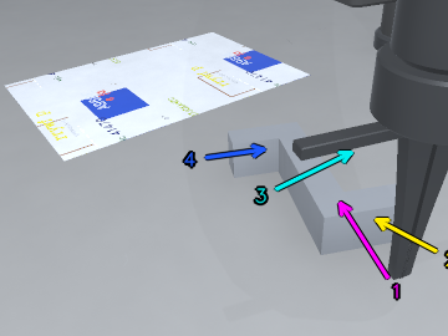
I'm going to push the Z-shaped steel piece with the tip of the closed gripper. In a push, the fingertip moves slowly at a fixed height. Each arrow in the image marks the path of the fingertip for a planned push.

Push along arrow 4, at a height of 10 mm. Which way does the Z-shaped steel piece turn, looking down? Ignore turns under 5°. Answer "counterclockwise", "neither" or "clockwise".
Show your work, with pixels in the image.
The push goes from [206, 157] to [263, 149].
In the image, it goes mostly right.
The center of mass is at [307, 180]. Projected to the push's height, it's at [307, 186].
The push's line passes above the center of mass.
Pushing right, above the center of mass, turns it clockwise.
Answer: clockwise
